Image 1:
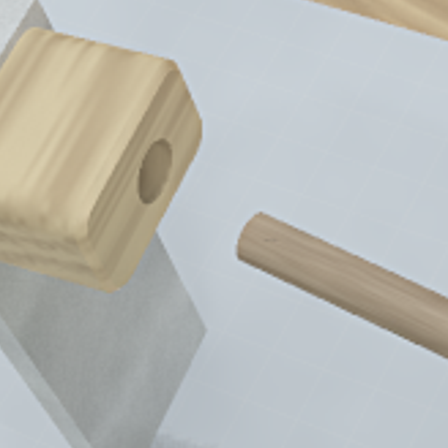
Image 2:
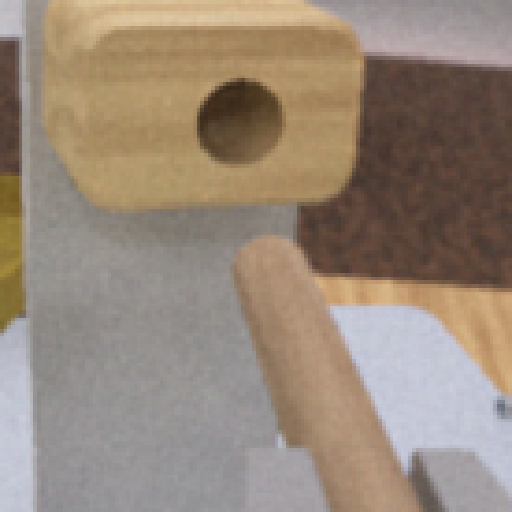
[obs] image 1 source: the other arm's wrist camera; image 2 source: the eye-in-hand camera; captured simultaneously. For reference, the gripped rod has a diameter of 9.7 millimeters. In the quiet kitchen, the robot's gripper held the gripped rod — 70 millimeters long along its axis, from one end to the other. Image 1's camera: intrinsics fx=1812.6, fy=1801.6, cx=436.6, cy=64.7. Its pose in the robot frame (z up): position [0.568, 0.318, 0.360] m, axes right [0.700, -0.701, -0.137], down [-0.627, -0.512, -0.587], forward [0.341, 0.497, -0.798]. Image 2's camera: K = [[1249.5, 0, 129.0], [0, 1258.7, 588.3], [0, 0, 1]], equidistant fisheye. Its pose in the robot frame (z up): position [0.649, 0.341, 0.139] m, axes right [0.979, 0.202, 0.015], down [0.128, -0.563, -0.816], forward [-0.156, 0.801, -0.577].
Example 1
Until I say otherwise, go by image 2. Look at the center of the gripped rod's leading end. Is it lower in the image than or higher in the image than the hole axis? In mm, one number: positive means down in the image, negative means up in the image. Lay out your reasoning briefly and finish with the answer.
Tip at (269,272), hole at (240,123)
Gap along the axis ≈ 15.6 mm
Pushed straight in, it lands at (234,231)
Its miss has a component of 108.0 px down in the image
Scale that way ≈ 7.07 px/mm
Offset = 108.0 / 7.07 = 15.3 mm
So: +15.3
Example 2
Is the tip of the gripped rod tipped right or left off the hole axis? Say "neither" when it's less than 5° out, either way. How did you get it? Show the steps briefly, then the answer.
Tip at (269,272)
50 mm back along its center line: (347,473)
If it were straight, that would be at (434,467)
The difference has a component of 84.0 px left
At about 9.96 px/mm, that's 84.0 / 9.96 = 8.4 mm
Its tail end leans asin(8.4 / 50) = 10° that way, so its tip points right
So: Right
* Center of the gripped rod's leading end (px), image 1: (252,236)
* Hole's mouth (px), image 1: (155,171)
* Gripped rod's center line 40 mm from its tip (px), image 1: (439,324)
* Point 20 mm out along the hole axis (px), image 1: (255,197)
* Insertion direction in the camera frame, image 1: [-0.92, -0.21, 0.32]
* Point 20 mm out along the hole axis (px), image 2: (289,165)
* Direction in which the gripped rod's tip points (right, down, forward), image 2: [-0.05, -0.58, 0.81]
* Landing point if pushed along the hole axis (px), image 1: (176,216)
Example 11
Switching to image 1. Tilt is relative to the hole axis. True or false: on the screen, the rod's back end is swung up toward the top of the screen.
False
